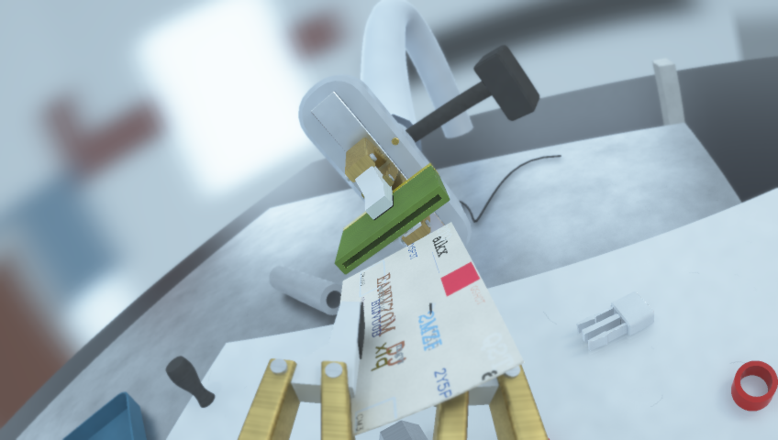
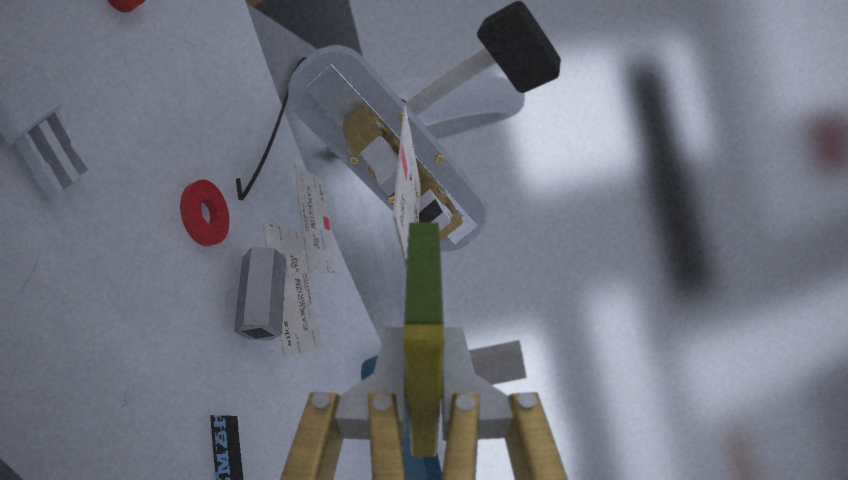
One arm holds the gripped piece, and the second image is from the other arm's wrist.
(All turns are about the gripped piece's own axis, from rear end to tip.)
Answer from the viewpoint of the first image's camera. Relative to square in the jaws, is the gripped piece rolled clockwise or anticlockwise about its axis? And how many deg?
Anticlockwise, 30°
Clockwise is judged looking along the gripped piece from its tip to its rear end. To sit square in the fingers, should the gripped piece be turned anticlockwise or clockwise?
Anticlockwise
